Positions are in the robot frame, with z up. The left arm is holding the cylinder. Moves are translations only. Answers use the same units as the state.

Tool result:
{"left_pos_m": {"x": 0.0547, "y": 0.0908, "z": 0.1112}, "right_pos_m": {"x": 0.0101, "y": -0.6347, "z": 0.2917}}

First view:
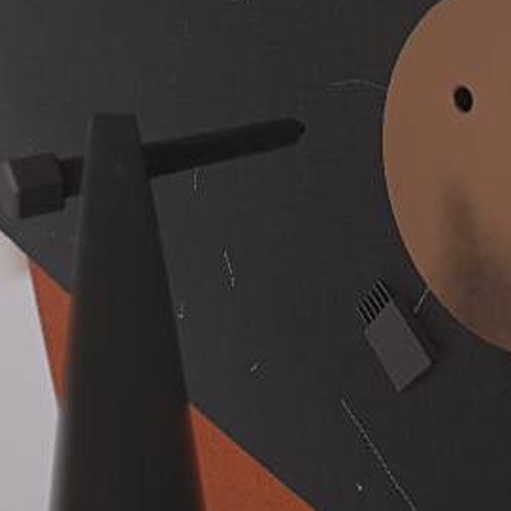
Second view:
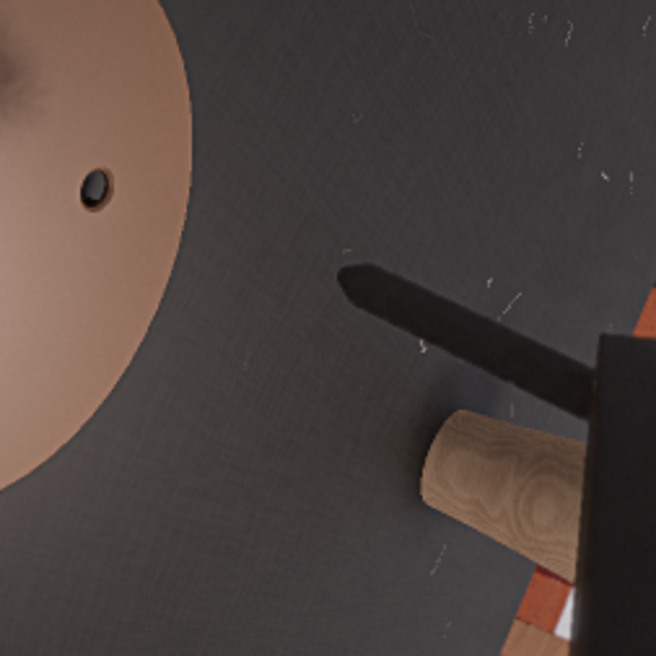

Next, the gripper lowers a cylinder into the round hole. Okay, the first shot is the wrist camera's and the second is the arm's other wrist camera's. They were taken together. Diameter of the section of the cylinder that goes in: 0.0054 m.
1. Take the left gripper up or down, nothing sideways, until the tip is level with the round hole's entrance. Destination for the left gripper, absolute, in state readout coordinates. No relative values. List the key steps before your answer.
Now at {"x": 0.0547, "y": 0.0908, "z": 0.1112}
Move by {"x": 0.0000, "y": 0.0000, "z": -0.0454}
x: 0.0547 + 0.0000 = 0.0547
y: 0.0908 + 0.0000 = 0.0908
z: 0.1112 - 0.0454 = 0.0658
=> {"x": 0.0547, "y": 0.0908, "z": 0.0658}
